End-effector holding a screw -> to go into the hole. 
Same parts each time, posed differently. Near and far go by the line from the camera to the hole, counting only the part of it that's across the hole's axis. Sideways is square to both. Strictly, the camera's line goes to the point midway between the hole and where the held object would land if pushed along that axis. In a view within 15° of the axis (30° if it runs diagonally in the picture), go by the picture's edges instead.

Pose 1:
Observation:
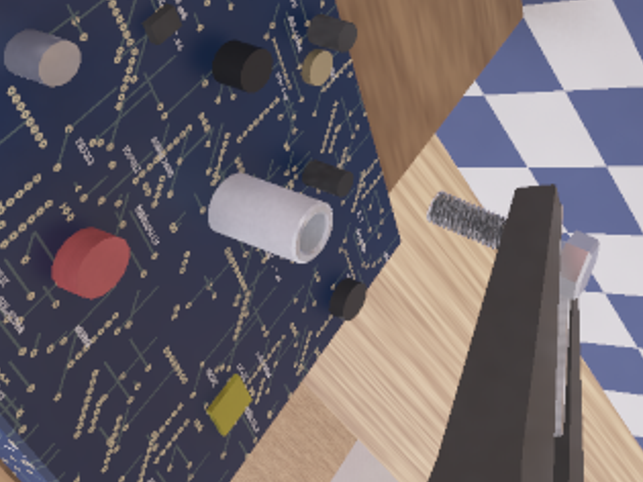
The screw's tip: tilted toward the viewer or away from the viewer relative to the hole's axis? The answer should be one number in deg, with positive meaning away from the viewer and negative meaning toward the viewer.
-8.1
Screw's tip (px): x=434, y=205
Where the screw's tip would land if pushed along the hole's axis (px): x=342, y=174

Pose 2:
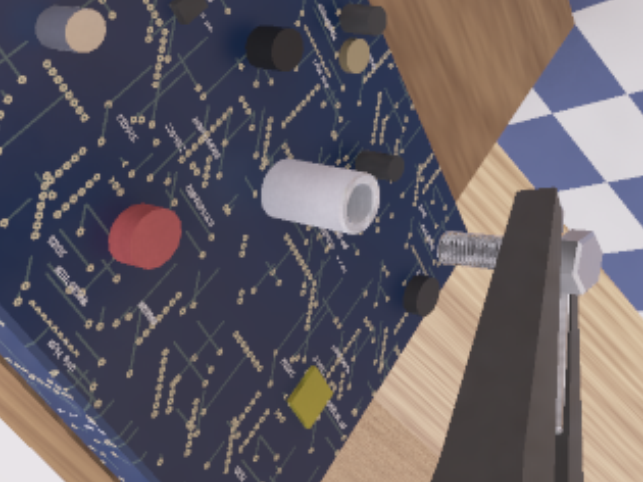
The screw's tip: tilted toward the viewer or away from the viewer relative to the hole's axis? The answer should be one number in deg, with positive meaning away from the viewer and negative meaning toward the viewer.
+3.0
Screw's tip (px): x=446, y=247
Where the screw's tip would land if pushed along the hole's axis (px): x=381, y=233

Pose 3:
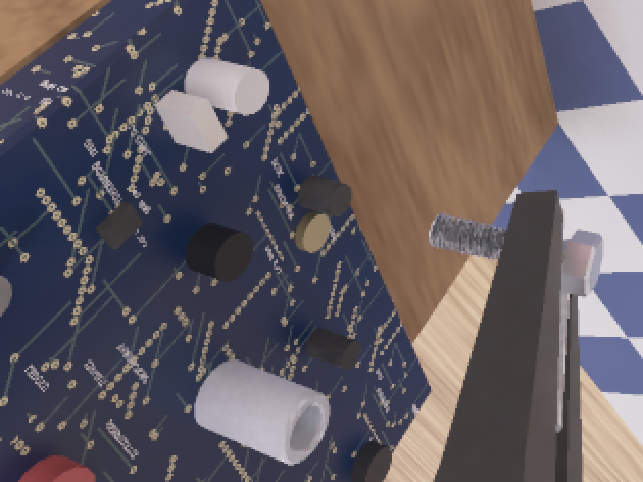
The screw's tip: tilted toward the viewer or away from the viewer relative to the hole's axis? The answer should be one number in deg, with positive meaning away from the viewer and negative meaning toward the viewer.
-10.0
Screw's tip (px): x=435, y=229
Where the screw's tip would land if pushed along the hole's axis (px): x=406, y=221

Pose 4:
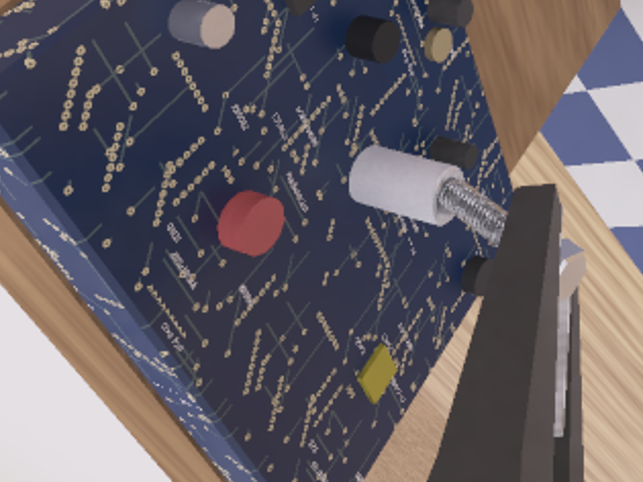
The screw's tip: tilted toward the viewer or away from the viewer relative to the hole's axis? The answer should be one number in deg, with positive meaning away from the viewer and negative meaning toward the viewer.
+5.0
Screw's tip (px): x=451, y=191
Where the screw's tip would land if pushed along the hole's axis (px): x=446, y=190

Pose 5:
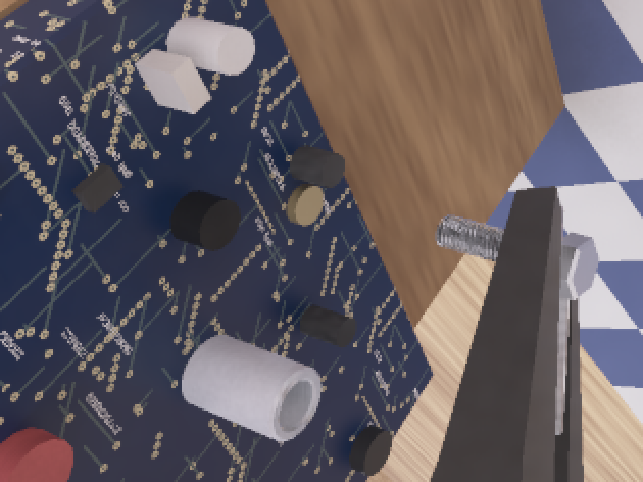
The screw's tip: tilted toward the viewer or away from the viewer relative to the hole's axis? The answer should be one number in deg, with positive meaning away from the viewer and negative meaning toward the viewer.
+3.2
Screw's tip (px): x=445, y=230
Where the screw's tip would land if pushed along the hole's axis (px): x=432, y=226

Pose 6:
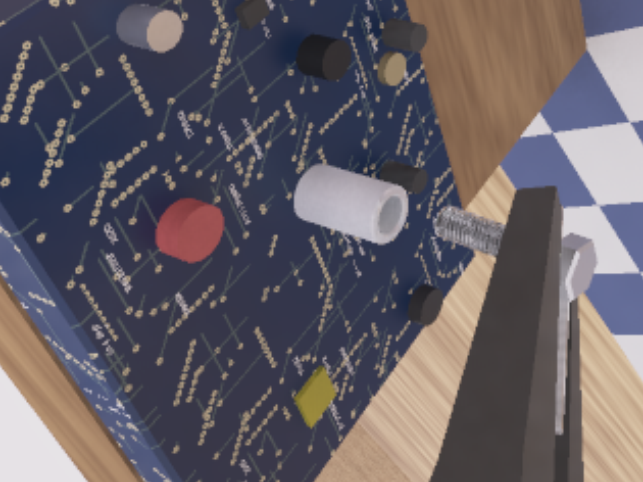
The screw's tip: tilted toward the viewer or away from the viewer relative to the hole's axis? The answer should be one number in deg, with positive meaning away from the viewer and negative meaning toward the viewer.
+1.8
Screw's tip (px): x=443, y=220
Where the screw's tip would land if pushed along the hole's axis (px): x=388, y=204

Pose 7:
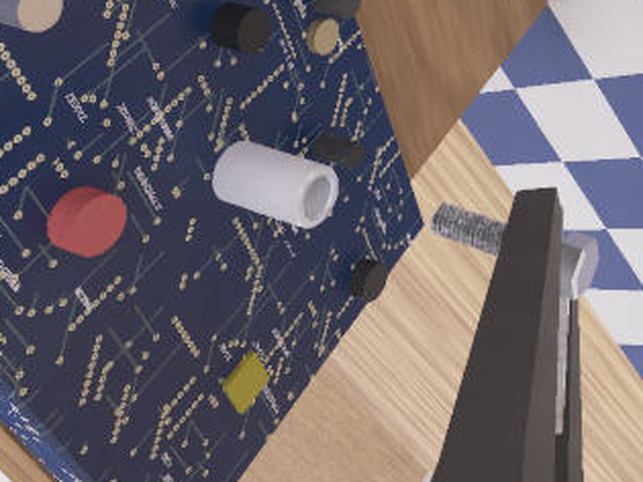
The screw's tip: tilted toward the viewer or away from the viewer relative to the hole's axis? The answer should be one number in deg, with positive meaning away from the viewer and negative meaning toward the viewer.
-2.2
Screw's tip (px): x=438, y=217
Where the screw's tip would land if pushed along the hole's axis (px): x=359, y=192

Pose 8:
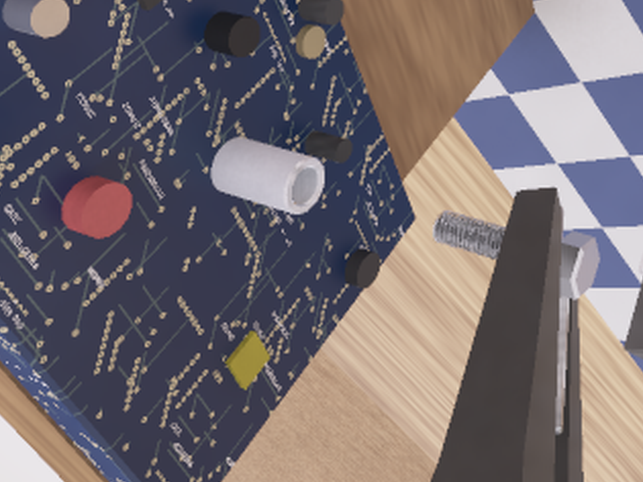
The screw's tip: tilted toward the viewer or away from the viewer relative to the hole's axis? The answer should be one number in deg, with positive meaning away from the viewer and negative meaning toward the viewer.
0.0
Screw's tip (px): x=441, y=225
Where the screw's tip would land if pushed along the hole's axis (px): x=306, y=186
